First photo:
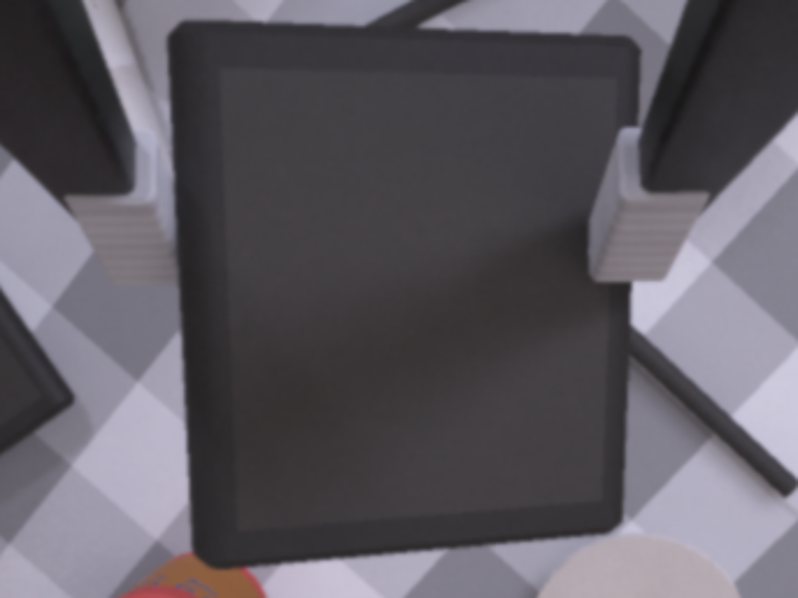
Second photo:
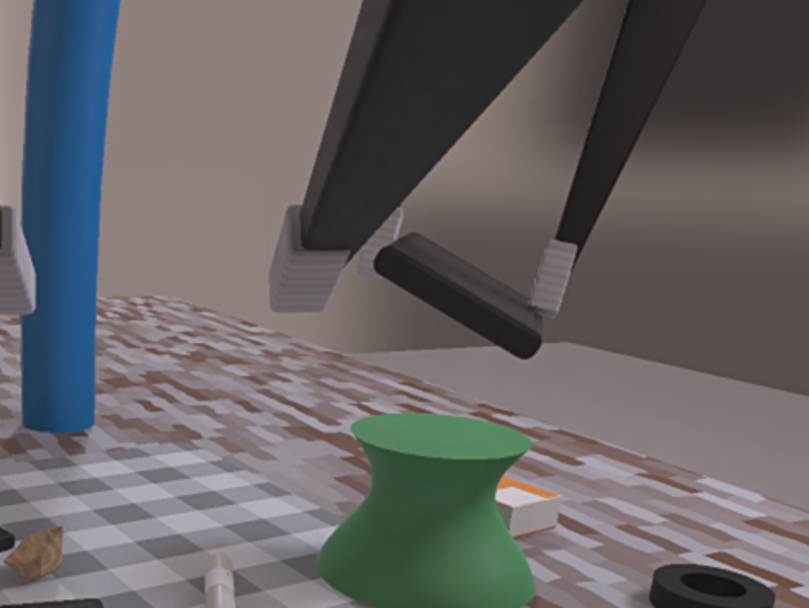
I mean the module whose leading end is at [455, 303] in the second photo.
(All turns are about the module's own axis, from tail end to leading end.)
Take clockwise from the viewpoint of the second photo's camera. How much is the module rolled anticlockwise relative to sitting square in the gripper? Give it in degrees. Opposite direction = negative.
-18
